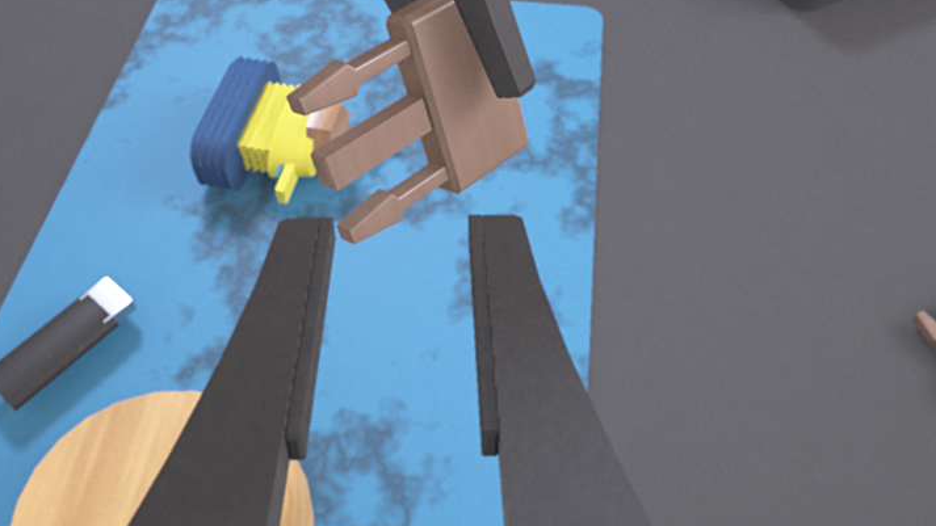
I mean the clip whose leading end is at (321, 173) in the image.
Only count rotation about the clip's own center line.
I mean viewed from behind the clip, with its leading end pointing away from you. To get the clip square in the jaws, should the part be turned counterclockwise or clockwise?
Clockwise
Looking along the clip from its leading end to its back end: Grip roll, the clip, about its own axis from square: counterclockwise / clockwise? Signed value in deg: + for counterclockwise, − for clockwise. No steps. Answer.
-11
